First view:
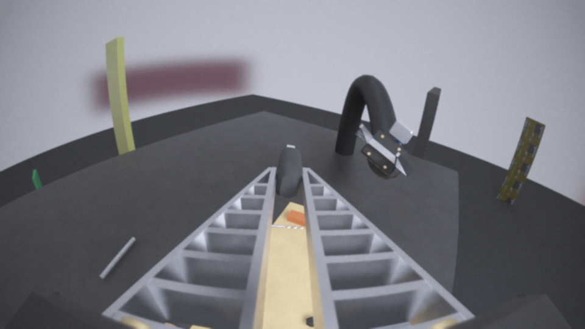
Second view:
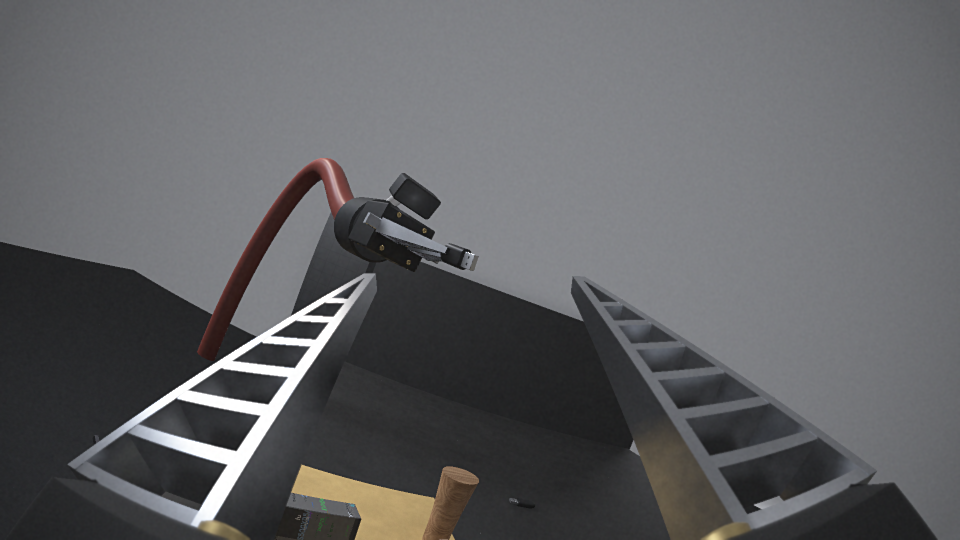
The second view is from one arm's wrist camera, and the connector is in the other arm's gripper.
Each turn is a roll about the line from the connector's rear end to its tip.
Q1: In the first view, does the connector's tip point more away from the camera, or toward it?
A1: Away
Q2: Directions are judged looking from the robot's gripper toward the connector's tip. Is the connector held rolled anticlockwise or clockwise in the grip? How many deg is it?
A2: Clockwise, 11°
